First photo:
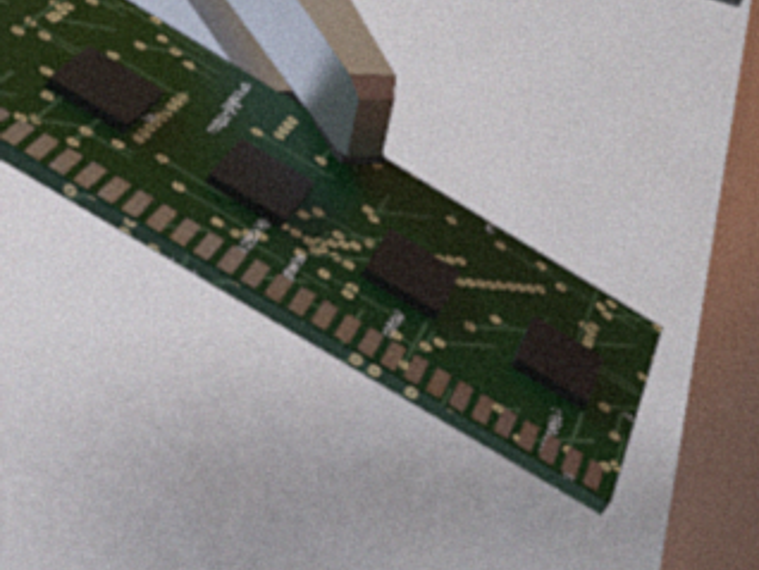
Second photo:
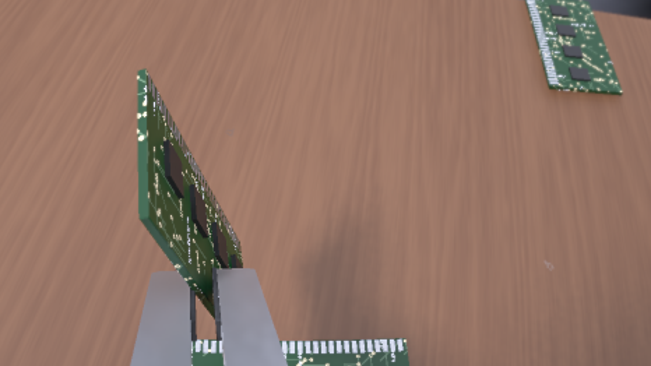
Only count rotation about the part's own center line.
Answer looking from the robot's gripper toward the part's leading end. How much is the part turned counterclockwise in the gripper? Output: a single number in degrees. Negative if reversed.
16
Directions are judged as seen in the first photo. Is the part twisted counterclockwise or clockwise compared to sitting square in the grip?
clockwise
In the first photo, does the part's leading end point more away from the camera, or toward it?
toward
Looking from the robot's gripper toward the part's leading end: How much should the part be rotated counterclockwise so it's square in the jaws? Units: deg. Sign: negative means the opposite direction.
-16
